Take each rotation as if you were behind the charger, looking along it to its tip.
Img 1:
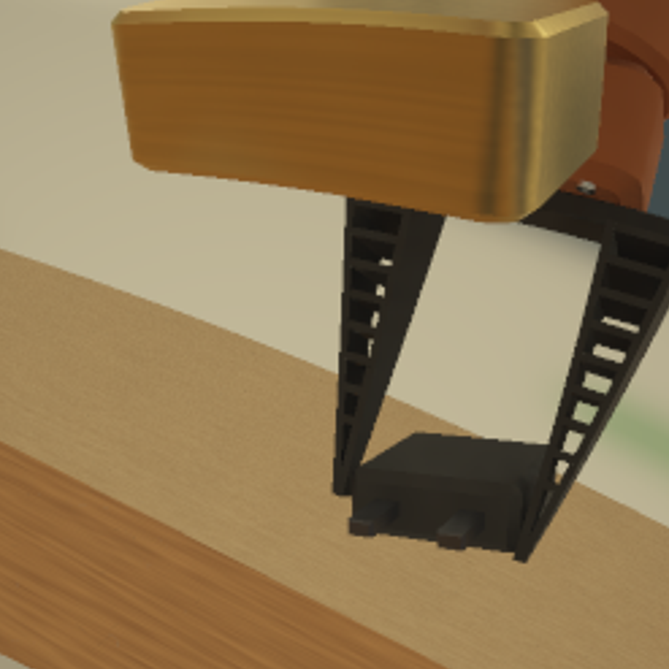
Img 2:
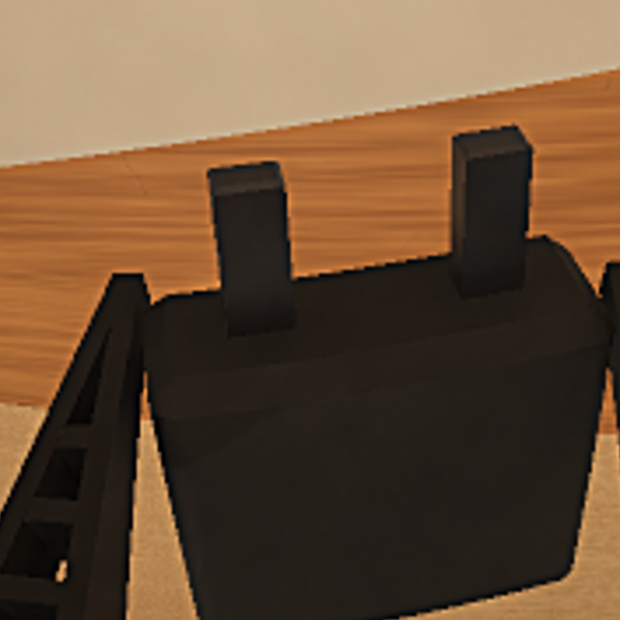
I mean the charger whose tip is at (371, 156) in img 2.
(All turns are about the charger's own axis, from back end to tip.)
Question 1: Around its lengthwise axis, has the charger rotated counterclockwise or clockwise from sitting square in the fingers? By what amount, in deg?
Clockwise, 13°
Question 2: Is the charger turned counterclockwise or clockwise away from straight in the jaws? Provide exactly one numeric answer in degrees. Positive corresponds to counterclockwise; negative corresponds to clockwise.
-13
